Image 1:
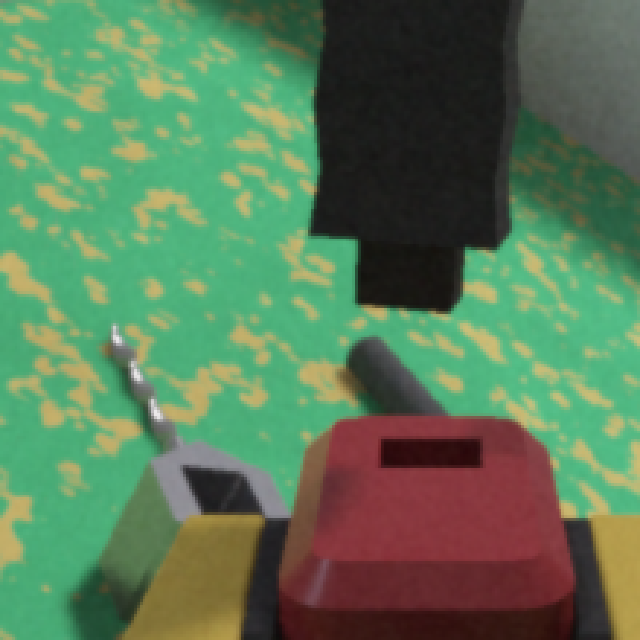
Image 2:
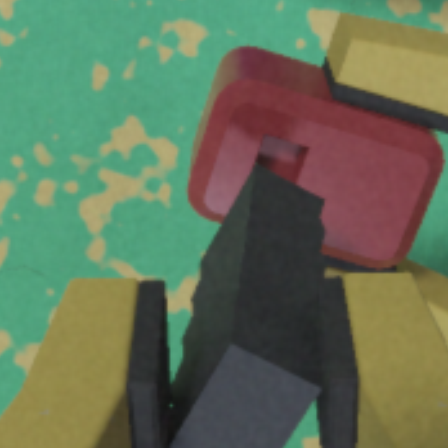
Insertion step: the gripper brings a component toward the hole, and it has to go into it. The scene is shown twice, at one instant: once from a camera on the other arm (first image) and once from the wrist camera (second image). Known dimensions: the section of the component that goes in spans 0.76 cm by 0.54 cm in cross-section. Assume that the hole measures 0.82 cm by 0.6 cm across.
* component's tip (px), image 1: (409, 303)
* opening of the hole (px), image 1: (430, 452)
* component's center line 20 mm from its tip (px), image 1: (422, 47)
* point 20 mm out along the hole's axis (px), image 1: (431, 209)
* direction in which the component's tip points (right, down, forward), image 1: [-0.05, 0.93, 0.37]
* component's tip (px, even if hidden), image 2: (263, 215)
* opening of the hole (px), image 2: (276, 169)
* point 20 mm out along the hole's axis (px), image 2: (279, 234)
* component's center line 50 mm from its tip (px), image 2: (240, 417)
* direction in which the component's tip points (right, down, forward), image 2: [0.07, -0.37, 0.93]
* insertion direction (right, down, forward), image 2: [0.02, -0.44, 0.90]
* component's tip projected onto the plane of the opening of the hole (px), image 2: (262, 177)
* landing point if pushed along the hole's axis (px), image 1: (409, 445)

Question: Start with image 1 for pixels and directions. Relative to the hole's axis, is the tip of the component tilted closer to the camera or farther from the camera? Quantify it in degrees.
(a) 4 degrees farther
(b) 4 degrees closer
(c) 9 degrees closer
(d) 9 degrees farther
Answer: b

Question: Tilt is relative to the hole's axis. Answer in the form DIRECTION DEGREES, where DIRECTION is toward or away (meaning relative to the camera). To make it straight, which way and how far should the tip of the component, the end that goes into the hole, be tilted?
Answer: away 4

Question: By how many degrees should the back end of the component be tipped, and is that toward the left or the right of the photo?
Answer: 3°, toward the left.

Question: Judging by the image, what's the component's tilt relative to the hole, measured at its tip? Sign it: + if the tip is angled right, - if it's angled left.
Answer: -3°

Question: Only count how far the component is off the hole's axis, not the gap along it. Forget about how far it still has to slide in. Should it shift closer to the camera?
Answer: Yes

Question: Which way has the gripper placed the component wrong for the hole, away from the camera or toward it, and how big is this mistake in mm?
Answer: Away from the camera, 1 mm.

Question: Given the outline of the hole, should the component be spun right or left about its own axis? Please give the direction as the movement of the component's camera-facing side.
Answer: right

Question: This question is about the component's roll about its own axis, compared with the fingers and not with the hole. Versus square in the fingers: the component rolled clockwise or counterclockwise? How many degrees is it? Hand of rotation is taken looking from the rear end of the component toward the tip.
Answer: clockwise, 29 degrees

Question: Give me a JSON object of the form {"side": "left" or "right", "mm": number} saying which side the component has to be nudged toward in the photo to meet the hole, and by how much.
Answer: {"side": "right", "mm": 2}
